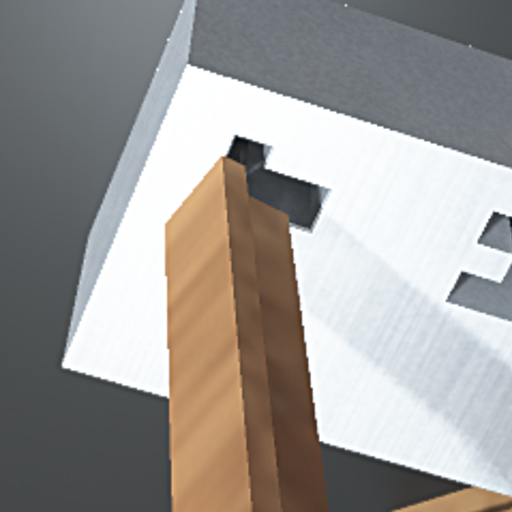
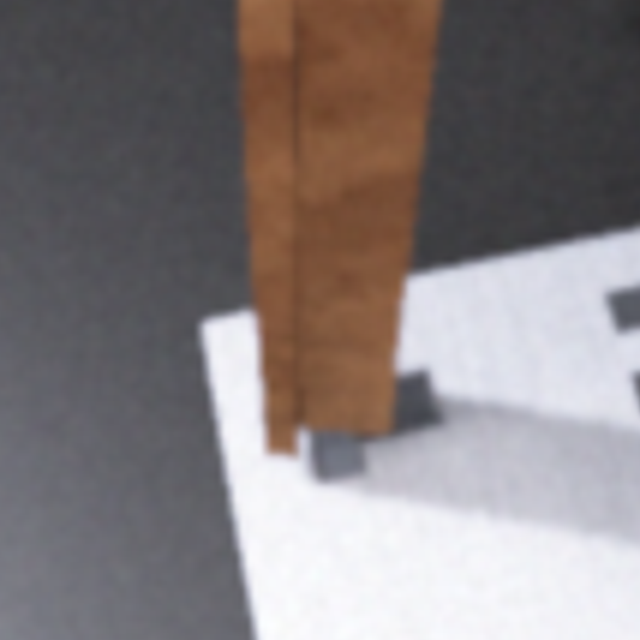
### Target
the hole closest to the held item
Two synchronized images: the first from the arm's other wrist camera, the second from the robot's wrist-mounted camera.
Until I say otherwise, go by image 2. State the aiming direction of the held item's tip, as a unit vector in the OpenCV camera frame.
[-0.09, 0.45, 0.89]
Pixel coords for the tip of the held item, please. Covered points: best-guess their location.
(330, 406)
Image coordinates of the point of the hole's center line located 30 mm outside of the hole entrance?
(336, 202)
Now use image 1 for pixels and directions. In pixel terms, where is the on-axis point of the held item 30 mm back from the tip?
(259, 480)
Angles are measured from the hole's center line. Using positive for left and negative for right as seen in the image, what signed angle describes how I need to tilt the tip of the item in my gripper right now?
-6.6°
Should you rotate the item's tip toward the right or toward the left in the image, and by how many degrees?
Toward the right, 6.6°
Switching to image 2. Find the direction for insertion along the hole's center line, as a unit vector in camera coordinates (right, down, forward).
[0.02, 0.42, 0.91]
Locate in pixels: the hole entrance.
(371, 408)
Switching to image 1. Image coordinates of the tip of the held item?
(234, 210)
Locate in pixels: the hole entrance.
(268, 194)
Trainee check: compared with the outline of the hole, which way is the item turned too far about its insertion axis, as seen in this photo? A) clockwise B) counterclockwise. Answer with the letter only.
A
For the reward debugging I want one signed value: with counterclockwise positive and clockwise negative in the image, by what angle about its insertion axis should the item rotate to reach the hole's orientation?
15.2°
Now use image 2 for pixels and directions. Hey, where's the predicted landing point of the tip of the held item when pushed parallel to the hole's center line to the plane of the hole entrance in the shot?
(334, 422)
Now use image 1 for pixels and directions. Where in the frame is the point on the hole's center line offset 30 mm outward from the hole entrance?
(257, 446)
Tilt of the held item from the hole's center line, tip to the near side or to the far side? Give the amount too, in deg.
Near side, 1.6 deg
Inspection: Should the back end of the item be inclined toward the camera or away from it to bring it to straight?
The back end should be inclined 1.6° toward the camera.
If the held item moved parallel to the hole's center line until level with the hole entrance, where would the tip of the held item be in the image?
(236, 189)
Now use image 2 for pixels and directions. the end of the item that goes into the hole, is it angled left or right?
left
